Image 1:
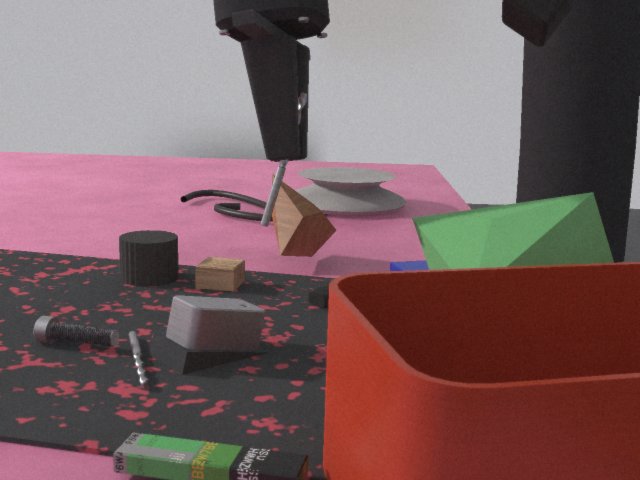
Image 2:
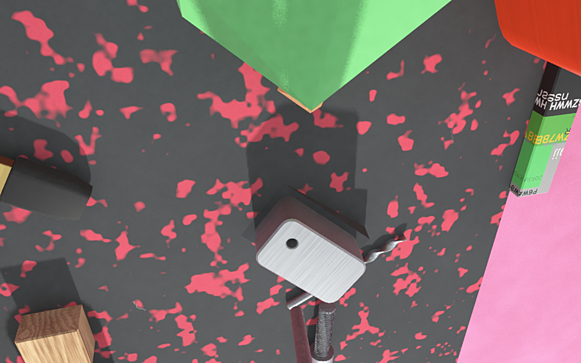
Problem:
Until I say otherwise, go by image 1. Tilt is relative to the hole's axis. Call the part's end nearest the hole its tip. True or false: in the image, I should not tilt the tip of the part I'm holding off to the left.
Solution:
True
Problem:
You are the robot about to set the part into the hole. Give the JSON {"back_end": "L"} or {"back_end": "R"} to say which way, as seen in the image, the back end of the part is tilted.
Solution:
{"back_end": "R"}
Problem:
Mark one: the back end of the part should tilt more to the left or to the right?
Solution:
left
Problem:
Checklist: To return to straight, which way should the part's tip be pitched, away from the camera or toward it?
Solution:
The tip should be pitched 2° toward the camera.
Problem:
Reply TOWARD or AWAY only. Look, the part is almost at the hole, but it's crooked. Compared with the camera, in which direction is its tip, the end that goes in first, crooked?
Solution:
AWAY
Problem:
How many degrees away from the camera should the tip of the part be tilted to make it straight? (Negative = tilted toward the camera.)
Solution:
-2°
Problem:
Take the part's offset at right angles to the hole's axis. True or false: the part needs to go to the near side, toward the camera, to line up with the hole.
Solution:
True
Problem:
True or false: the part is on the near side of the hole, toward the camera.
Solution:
False
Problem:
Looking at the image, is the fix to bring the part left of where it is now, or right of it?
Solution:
The fix is to bring it left.
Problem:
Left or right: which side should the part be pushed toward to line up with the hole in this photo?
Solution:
left
